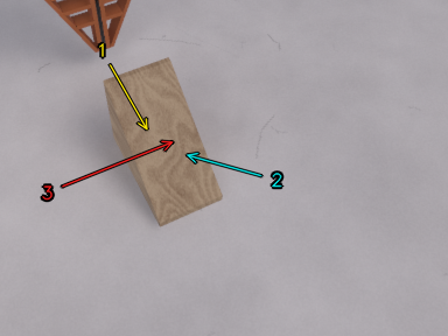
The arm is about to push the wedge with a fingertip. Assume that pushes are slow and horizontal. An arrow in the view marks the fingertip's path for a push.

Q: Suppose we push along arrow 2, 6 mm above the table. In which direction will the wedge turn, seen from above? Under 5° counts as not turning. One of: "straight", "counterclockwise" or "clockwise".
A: clockwise
